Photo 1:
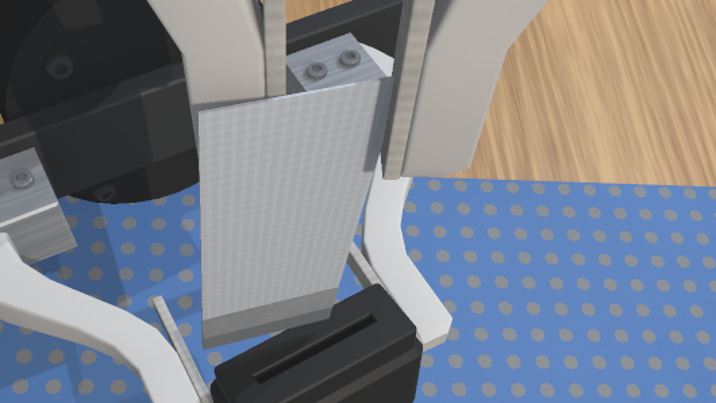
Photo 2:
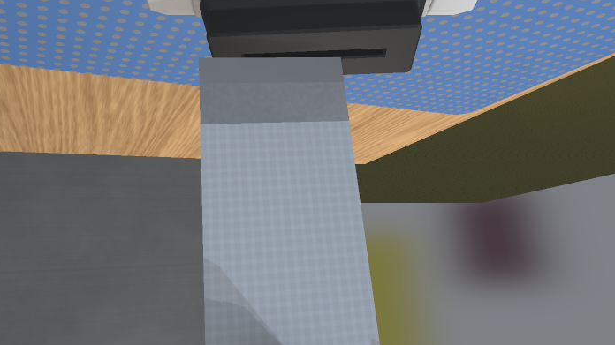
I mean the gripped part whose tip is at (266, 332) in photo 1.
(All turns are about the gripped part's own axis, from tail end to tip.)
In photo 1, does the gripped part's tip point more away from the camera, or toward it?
away

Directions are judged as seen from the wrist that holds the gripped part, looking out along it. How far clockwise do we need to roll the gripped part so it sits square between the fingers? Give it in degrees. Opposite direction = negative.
17
